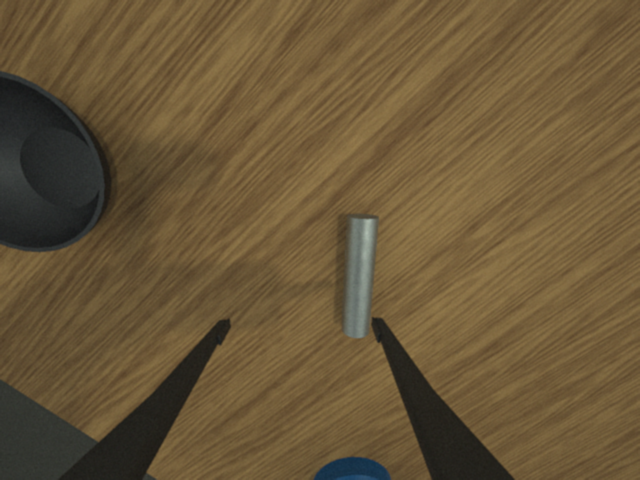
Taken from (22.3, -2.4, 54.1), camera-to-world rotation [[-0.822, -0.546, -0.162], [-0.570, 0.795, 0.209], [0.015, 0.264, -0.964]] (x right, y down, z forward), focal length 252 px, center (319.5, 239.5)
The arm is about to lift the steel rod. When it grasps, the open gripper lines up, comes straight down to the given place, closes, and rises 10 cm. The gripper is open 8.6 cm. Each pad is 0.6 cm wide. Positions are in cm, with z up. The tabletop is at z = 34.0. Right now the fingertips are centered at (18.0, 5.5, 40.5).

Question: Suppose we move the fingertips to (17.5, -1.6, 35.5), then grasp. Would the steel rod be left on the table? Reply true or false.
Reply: true
